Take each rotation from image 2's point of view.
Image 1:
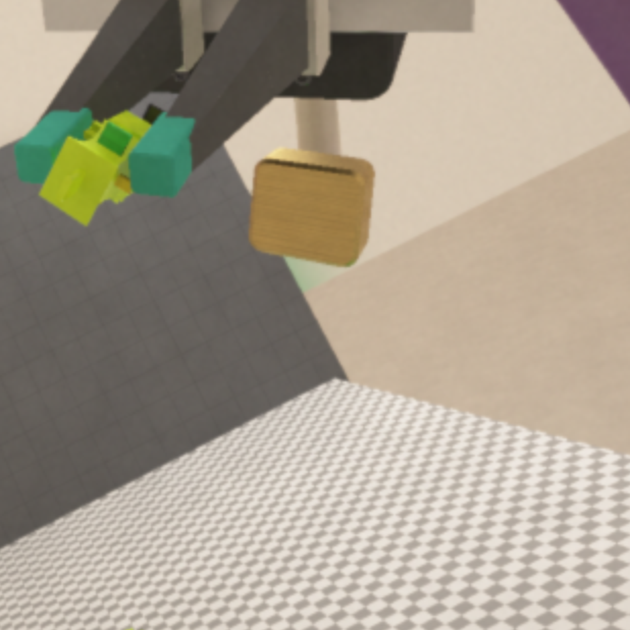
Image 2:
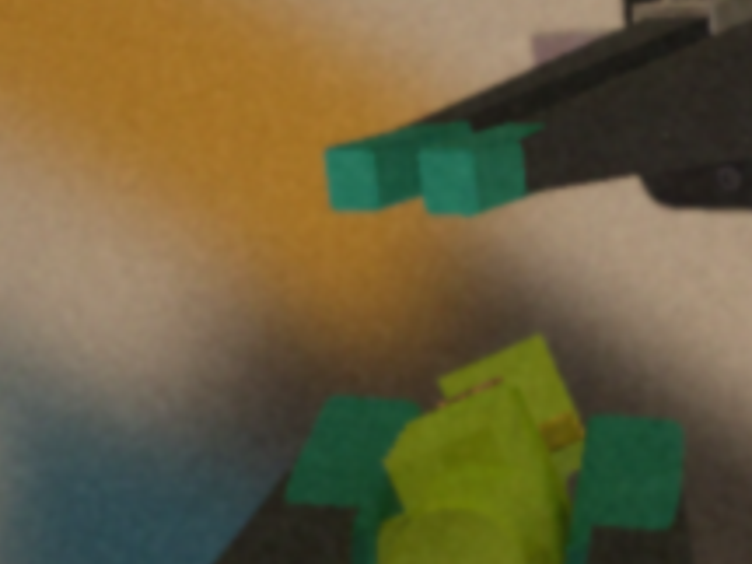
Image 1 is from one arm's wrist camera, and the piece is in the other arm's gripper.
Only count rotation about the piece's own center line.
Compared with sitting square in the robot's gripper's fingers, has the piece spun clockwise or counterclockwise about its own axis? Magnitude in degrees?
Counterclockwise, 28°

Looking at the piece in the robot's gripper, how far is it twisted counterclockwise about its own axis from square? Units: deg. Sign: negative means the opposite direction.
28
